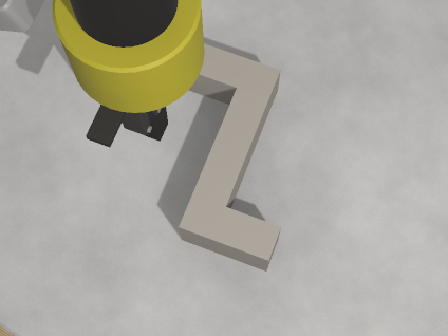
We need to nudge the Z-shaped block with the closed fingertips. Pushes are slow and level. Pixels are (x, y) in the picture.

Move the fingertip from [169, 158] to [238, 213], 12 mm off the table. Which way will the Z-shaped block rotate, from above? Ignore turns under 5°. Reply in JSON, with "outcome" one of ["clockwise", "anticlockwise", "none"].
{"outcome": "anticlockwise"}
